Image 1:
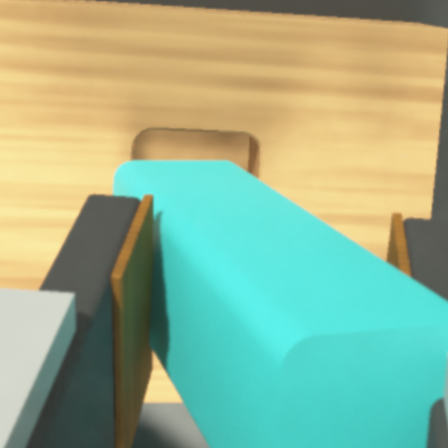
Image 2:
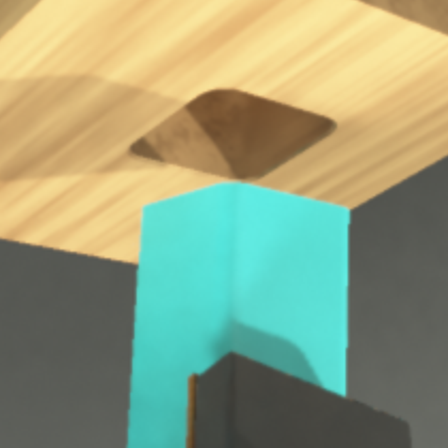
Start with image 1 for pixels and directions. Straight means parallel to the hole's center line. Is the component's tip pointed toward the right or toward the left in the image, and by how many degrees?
Toward the left, 13°
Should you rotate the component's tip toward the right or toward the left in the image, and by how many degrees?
Toward the right, 13°
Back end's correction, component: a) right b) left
b
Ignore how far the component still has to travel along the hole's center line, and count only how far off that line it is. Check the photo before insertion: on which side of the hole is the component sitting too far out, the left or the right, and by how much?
The left, 3.1 mm
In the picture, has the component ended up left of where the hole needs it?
Yes
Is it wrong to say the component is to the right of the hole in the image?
Yes
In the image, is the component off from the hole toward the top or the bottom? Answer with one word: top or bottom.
bottom
